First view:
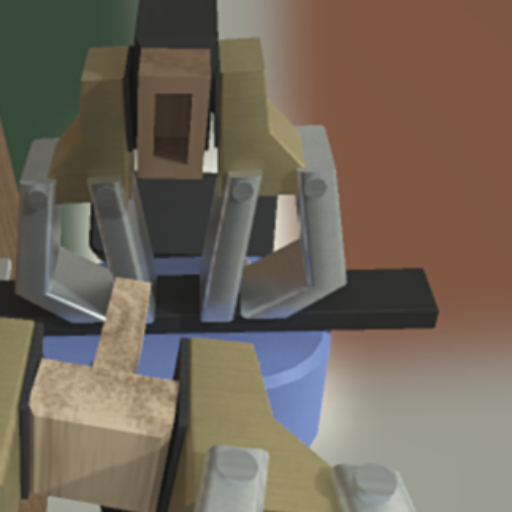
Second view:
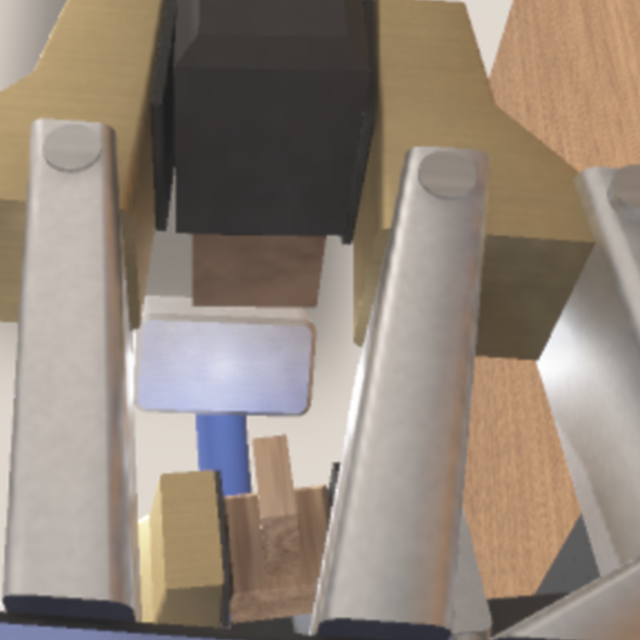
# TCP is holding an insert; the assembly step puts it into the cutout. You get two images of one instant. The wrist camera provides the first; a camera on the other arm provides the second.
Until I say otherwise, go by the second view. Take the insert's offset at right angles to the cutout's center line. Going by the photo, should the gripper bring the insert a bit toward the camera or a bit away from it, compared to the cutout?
A bit away from the camera, 1.2 mm.

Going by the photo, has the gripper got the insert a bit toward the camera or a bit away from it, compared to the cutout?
A bit toward the camera, 1.2 mm.

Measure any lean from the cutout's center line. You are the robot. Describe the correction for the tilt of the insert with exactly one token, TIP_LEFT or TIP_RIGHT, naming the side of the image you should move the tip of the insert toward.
TIP_RIGHT

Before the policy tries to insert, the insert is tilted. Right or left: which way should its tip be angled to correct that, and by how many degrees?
Right, 5 degrees

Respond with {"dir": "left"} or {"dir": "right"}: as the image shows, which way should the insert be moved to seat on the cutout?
{"dir": "left"}
